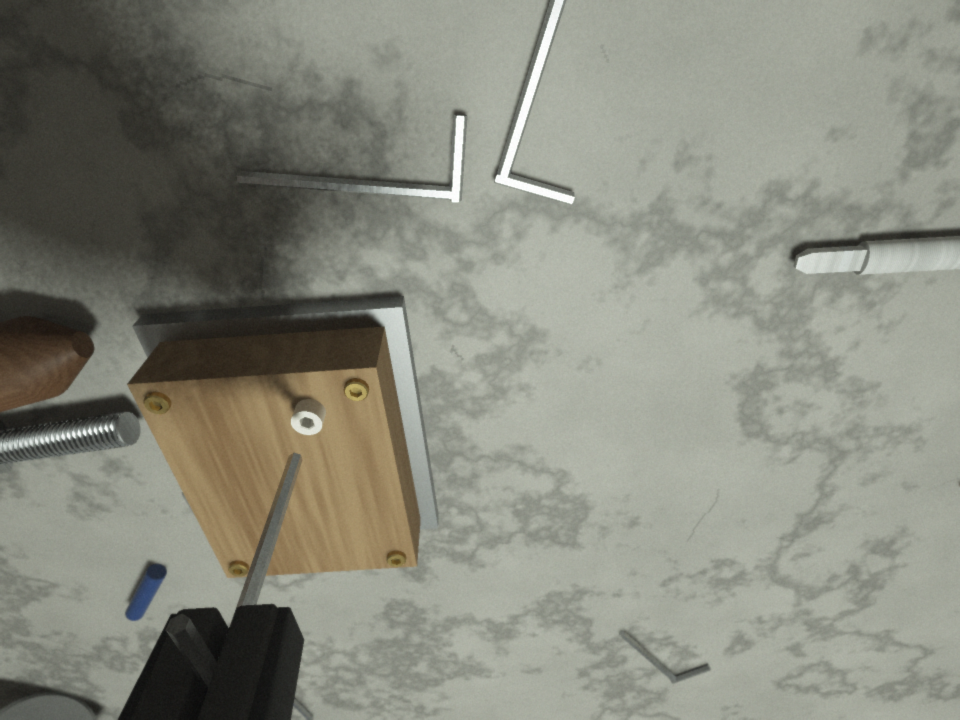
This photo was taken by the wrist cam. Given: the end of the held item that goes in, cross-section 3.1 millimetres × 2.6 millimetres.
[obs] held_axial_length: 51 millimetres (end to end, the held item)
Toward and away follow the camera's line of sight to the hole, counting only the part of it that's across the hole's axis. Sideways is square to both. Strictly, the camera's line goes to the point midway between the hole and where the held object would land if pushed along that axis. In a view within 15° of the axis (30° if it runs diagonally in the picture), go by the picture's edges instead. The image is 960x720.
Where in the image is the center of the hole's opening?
(306, 423)

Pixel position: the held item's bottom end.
(296, 456)

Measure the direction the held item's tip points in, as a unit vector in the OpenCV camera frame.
[-0.02, -0.57, 0.82]

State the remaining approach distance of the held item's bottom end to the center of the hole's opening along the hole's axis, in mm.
11.3 mm

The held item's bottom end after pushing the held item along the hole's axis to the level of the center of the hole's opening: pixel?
(307, 423)
